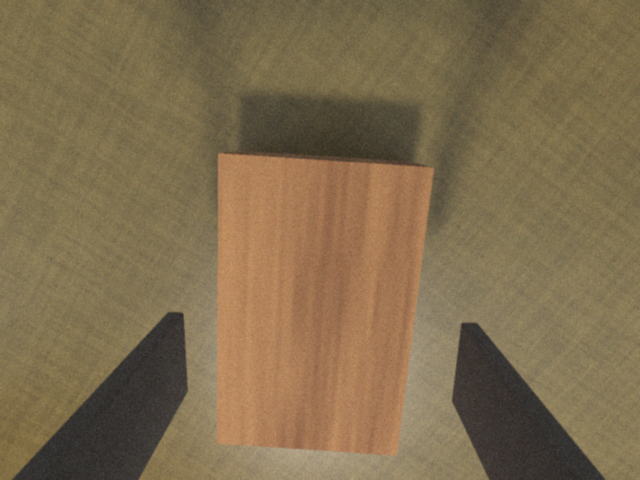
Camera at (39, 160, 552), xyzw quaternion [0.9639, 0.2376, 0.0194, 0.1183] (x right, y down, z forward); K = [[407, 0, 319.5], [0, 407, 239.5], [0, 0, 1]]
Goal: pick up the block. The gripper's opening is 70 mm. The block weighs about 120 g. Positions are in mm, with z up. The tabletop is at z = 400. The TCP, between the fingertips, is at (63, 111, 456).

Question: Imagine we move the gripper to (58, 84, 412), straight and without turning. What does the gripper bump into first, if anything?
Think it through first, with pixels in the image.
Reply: Path of the gripper's tip: (320, 356) to (279, 346)
Height above the table: 56 mm to 12 mm
After 28 mm, a finger hits the block at (413, 323).
Answer: The block

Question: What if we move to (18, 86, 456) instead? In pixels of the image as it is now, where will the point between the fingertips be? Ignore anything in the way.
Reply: (127, 360)
